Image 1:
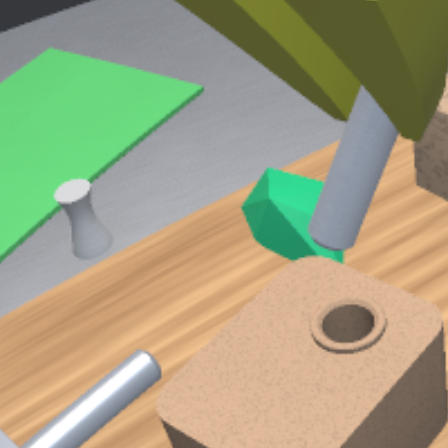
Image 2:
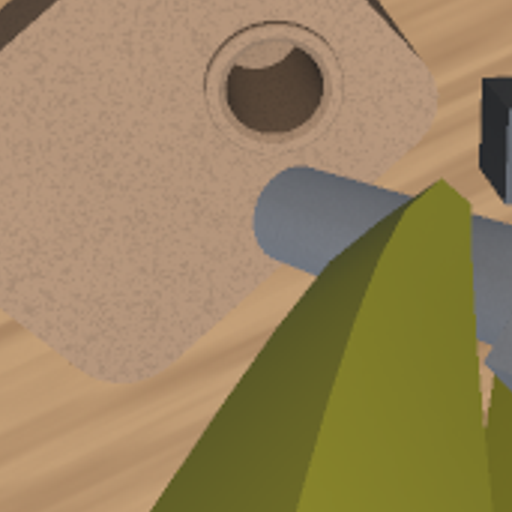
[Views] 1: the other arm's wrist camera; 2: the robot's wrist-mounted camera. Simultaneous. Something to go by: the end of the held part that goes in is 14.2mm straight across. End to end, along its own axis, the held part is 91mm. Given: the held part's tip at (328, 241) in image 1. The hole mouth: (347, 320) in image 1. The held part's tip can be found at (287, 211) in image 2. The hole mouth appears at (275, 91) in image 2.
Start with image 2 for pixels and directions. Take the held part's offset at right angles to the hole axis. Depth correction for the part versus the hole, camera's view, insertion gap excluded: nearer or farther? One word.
nearer
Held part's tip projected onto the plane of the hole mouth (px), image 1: (344, 334)
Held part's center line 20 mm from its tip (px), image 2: (370, 239)
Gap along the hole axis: 39.4 mm
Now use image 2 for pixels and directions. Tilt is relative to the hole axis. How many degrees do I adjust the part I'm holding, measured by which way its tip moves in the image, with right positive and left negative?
28.9°
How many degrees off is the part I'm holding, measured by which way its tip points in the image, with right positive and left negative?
-28.9°
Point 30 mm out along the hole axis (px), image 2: (294, 151)
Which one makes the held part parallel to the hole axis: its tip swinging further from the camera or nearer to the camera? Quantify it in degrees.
1.5 degrees nearer
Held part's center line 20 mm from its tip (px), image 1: (351, 181)
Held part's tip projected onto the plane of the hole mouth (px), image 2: (264, 121)
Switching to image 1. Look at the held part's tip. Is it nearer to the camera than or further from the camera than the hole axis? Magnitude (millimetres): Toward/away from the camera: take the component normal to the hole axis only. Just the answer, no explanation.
5.8 mm nearer
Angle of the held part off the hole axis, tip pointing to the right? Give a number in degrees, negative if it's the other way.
-26.9
